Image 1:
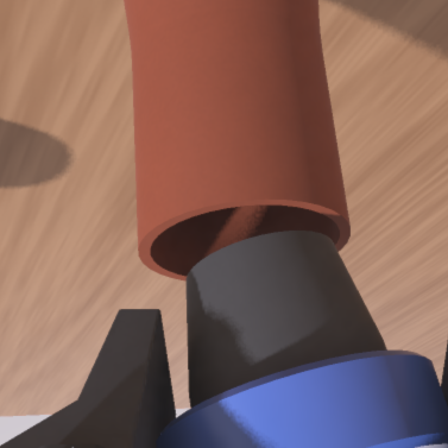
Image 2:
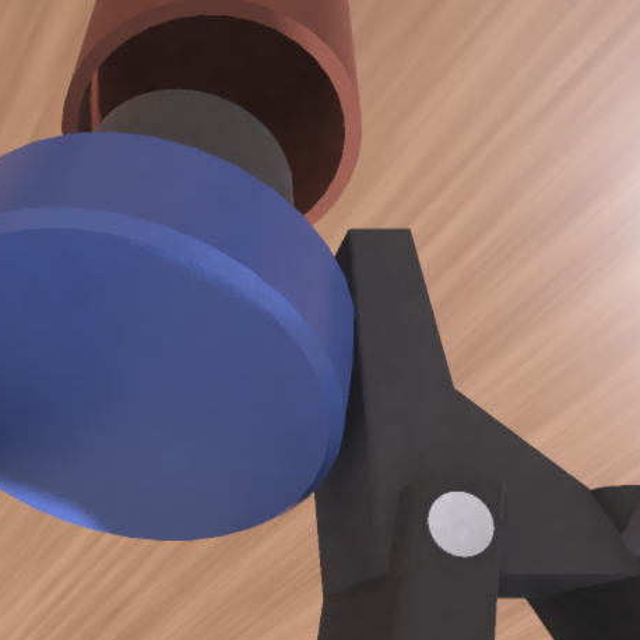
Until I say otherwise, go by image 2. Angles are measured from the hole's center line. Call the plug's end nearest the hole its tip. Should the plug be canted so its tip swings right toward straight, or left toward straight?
Left
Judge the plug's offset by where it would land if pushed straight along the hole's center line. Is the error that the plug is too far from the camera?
Yes
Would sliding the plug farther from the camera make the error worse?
Yes
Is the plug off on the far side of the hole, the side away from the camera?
Yes
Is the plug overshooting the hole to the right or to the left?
left
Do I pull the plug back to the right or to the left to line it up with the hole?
right
